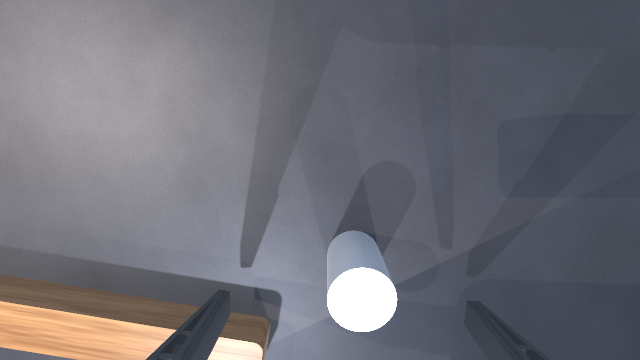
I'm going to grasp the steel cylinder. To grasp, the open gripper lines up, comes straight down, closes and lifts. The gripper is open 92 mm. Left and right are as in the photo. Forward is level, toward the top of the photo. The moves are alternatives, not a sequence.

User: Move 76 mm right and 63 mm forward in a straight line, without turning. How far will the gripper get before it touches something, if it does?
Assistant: All the way

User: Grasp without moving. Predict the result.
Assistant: A finger catches its edge, and pushes it aside.

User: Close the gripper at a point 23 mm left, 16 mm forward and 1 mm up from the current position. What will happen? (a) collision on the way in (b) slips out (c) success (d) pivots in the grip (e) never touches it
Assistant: c

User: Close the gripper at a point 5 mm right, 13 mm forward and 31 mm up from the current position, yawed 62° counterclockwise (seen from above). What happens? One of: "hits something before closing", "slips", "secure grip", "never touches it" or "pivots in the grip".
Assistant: never touches it

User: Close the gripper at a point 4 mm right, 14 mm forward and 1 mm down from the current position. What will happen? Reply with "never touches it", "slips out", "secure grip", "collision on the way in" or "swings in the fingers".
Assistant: secure grip

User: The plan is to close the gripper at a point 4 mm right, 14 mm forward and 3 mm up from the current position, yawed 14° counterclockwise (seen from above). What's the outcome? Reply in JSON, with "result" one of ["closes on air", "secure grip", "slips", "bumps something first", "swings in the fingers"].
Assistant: {"result": "secure grip"}

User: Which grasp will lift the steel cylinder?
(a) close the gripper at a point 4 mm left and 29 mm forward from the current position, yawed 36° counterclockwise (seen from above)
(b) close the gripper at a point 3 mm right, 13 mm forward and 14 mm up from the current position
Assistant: (b)

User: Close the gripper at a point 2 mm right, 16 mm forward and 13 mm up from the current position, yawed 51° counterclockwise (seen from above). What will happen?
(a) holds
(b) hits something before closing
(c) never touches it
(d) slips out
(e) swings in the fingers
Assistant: a

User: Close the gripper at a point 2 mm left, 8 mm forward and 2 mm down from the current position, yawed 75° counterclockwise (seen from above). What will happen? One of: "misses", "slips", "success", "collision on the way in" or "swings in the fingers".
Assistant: success
